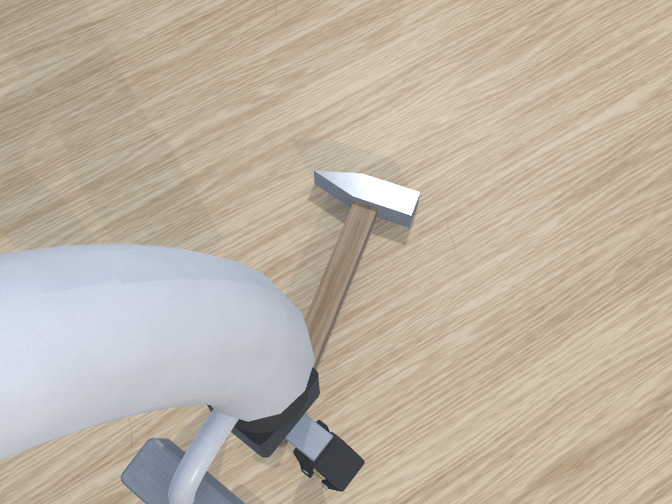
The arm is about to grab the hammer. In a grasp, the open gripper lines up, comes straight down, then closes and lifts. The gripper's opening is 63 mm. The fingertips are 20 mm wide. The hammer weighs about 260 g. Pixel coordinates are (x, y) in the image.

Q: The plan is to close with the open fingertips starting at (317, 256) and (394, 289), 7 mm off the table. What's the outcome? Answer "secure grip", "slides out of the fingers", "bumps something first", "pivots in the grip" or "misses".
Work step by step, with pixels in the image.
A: Way in: clear.
The fingers overlap it by 9 mm from their tips.
Width at the pads: 23 mm
Once gripped, the pads press on it head-on.
Weight: about 260 g
Center of mass: (367, 212), 48 mm horizontally from the middle of where it's gripped
The pads can hold that.
Answer: secure grip
